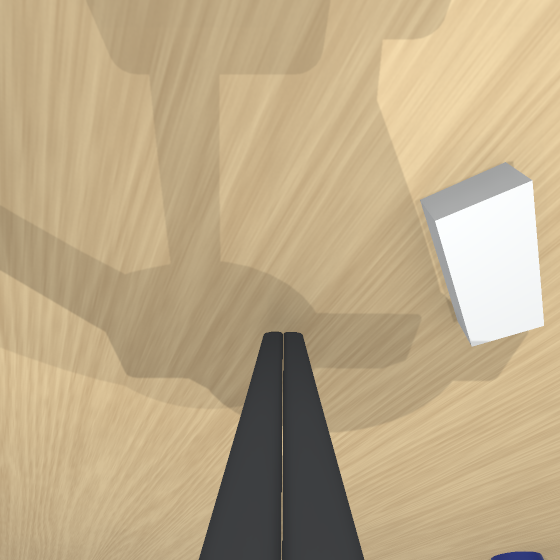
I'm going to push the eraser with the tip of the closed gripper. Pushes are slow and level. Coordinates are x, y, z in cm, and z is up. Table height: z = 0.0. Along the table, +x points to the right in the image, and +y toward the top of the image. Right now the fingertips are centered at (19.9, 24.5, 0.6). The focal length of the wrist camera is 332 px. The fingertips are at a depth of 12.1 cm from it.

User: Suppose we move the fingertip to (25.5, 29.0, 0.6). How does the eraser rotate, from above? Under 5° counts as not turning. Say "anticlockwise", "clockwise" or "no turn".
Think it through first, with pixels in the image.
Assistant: The push goes from (283, 338) to (485, 233).
In the image, it goes mostly right.
The center of mass is at (486, 267).
The push's line passes above the center of mass.
Pushing right, above the center of mass, turns it clockwise.
Answer: clockwise
